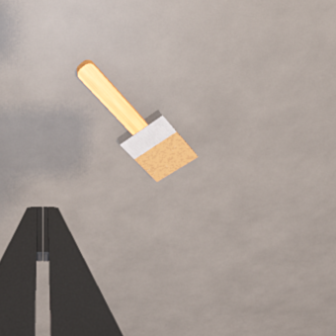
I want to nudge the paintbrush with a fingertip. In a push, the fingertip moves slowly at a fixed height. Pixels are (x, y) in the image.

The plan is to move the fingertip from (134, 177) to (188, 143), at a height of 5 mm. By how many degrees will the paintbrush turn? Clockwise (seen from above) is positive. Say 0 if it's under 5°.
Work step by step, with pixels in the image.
In the image, it goes mostly right.
The center of mass is at (142, 130).
The push's line passes below the center of mass.
Pushing right, below the center of mass, turns it counterclockwise.
Answer: -34
